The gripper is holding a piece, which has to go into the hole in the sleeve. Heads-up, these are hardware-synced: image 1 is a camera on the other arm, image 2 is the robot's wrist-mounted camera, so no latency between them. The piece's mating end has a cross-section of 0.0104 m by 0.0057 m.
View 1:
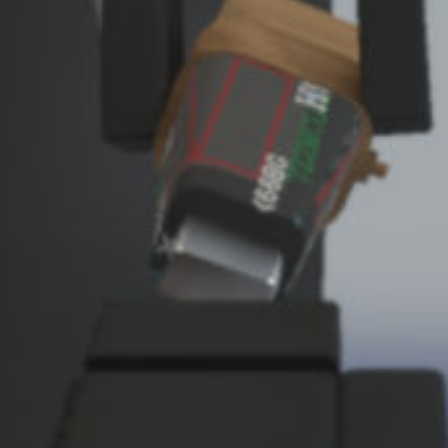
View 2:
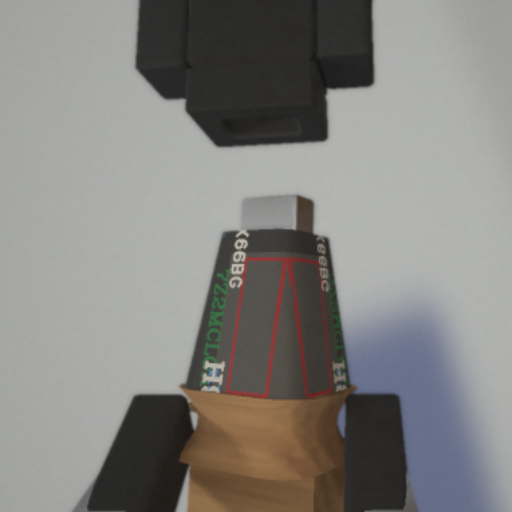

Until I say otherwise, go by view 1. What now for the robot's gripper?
Tilt the piece's rear end 4° to the left and 5° nearer to the camera, pivoting on its tip. Twist it 22° clockwise, as seen from its rear end. Shift the piece 2 mm to the right and 2 mm nearer to the camera. Then guide it straight in.
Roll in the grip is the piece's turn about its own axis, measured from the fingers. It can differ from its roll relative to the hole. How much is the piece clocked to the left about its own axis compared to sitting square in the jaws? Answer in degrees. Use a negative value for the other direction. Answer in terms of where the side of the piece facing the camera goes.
-27
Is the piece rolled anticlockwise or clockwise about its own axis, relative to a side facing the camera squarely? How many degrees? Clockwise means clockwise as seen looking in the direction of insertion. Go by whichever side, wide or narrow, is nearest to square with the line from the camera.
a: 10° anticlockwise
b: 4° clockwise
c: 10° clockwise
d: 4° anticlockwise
d
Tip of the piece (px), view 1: (216, 288)
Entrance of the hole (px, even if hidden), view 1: (227, 362)
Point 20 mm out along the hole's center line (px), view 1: (250, 216)
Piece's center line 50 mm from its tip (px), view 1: (286, 68)
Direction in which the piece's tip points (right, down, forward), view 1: [-0.06, 0.45, -0.89]
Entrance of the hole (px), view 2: (261, 127)
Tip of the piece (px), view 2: (278, 199)
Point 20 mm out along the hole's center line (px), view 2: (259, 254)
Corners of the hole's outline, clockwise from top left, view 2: (218, 121), (292, 116), (301, 134), (231, 138)
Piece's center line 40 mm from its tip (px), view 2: (266, 468)
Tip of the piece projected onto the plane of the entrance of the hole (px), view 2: (278, 131)
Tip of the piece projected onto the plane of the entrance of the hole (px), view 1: (200, 375)
